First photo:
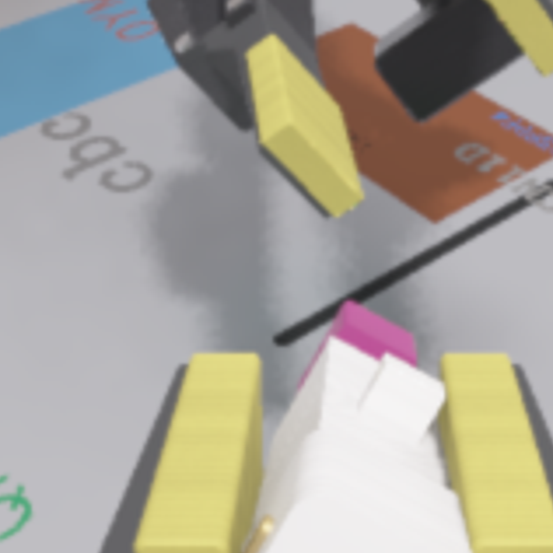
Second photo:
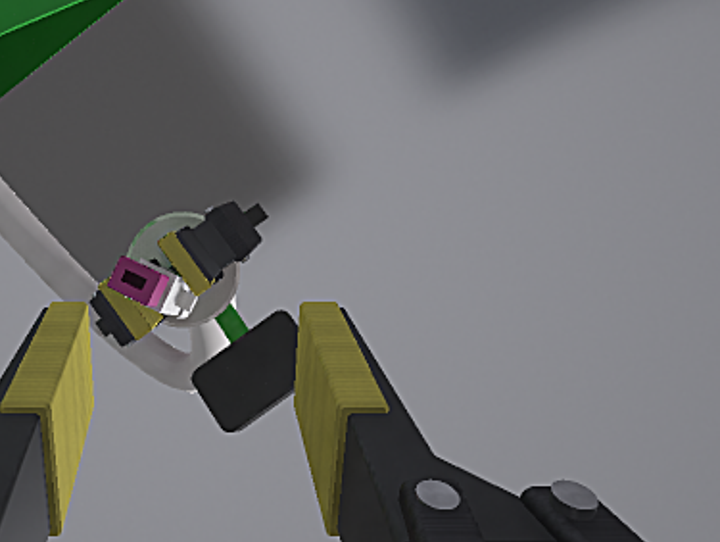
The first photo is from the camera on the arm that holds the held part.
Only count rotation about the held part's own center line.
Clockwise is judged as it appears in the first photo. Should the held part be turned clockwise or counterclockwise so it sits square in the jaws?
counterclockwise
